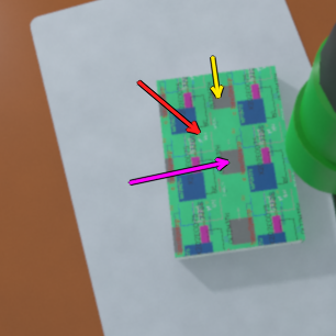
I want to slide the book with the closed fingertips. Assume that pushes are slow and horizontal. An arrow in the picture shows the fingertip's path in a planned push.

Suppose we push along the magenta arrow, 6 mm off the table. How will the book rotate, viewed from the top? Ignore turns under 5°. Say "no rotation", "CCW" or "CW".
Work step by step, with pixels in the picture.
The push goes from (130, 182) to (226, 162).
In the picture, it goes mostly right.
The center of mass is at (227, 159).
The push's line passes through the center of mass.
Pushing right, through the center of mass, slides it with almost no turn.
Answer: no rotation
